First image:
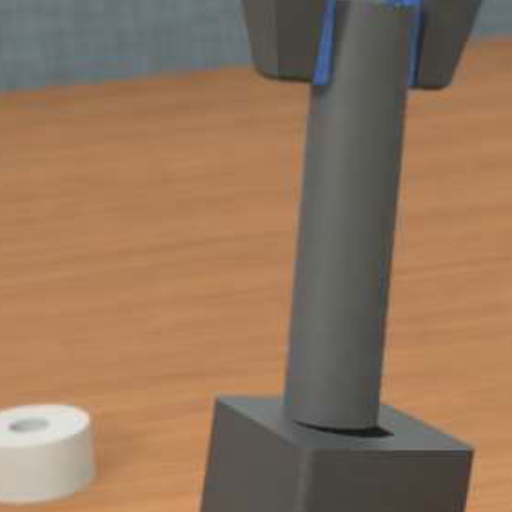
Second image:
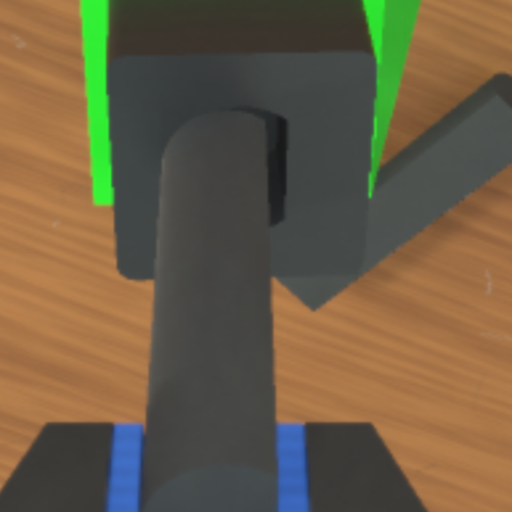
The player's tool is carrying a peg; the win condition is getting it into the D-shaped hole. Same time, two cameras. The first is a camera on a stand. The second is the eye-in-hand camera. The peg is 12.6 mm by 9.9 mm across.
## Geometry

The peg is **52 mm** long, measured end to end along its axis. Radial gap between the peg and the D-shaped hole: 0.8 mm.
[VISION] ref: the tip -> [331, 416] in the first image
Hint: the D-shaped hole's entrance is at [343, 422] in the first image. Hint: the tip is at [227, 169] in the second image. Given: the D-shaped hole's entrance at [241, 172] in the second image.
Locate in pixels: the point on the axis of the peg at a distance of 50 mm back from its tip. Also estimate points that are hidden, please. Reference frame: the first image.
[366, 18]
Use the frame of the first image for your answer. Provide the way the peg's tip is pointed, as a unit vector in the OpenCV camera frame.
[-0.08, 0.99, 0.12]
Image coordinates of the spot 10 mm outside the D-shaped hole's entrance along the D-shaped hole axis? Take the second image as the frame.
[246, 230]
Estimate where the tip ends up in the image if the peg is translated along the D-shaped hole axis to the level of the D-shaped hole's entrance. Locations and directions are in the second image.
[227, 166]
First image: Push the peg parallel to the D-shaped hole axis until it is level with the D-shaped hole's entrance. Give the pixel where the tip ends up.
[331, 420]
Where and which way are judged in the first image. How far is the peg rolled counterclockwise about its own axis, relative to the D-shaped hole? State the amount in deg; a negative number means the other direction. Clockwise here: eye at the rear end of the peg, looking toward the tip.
0
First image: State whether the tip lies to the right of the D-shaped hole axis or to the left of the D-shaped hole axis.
left
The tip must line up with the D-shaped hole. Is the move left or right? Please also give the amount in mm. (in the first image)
right, 1.5 mm
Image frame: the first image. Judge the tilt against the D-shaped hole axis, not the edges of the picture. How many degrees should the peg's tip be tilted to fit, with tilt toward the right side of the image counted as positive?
-3°
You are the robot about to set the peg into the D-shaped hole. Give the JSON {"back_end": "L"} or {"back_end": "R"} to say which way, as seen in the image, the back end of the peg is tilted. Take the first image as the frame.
{"back_end": "L"}
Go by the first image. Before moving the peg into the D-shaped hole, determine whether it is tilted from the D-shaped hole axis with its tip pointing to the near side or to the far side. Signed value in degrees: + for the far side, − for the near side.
-1
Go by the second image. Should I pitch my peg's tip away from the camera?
No.
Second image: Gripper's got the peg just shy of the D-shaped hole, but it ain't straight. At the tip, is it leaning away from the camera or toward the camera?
Away
